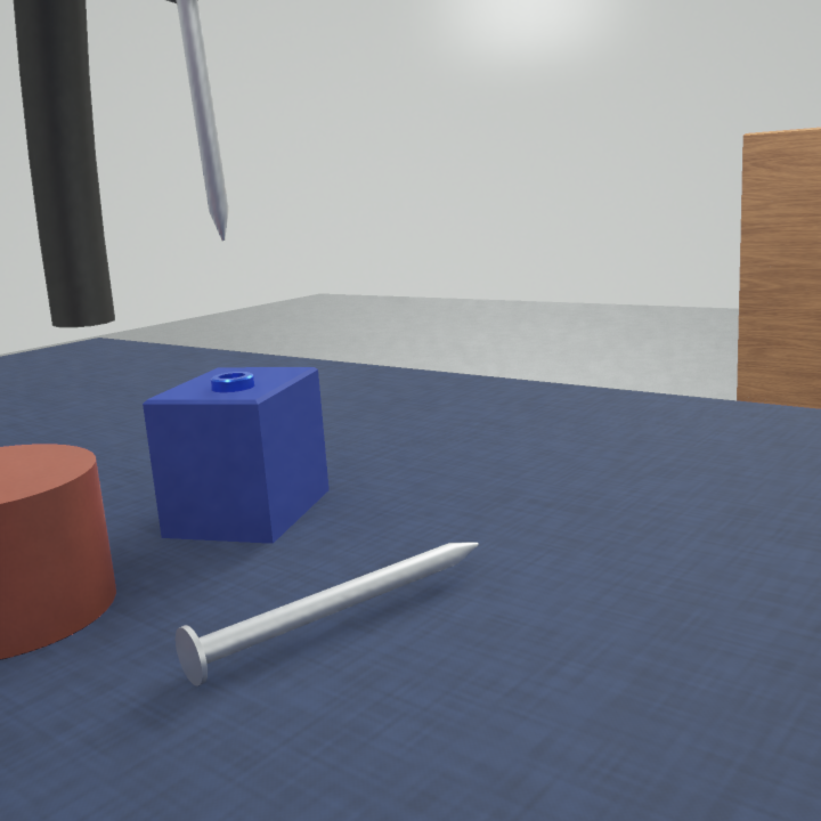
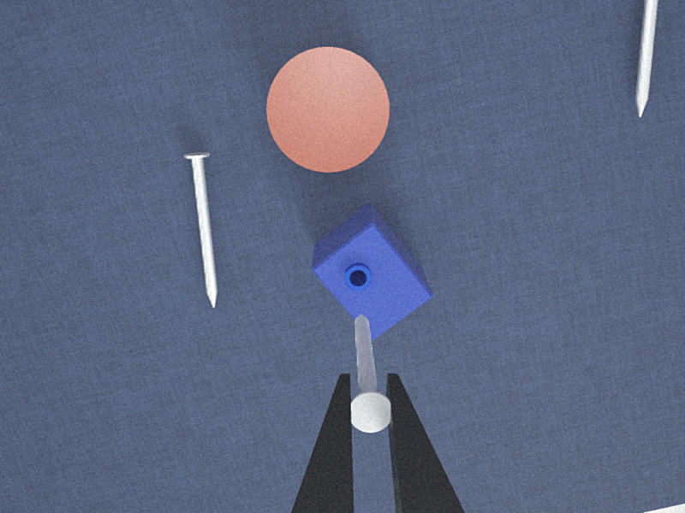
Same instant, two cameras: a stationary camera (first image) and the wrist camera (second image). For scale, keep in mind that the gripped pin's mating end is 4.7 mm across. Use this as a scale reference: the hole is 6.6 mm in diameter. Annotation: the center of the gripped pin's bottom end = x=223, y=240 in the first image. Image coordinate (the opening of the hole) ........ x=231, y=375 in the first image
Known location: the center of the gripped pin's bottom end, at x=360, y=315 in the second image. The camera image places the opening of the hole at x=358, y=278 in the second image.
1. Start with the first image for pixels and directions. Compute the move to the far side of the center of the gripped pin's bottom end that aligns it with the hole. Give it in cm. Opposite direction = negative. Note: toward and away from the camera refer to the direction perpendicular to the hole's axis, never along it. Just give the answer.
-0.08
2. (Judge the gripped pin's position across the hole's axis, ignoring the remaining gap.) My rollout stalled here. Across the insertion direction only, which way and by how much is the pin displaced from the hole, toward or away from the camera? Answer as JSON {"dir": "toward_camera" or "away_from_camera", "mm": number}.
{"dir": "away_from_camera", "mm": 0.8}
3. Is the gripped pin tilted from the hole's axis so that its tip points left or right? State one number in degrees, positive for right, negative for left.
2.2
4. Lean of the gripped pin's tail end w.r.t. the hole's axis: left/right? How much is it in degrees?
left, 2.2°
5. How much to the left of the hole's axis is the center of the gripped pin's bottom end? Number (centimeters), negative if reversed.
-0.16
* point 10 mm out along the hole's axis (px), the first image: x=227, y=335
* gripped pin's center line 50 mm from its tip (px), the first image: x=188, y=12
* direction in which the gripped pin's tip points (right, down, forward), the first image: [0.10, 0.96, 0.26]
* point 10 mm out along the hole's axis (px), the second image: x=358, y=287
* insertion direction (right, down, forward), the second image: [0.00, -0.30, 0.95]
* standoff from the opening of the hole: 3.22 cm
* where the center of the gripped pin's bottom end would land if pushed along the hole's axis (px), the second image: x=358, y=282
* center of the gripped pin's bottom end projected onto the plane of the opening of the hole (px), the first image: x=238, y=374
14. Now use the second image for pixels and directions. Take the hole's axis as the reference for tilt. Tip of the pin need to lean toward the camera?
Yes
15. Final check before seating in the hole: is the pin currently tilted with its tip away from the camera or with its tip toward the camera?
It is tilted with its tip 2.2° away from the camera.
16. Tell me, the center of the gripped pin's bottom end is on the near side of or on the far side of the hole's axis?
far side
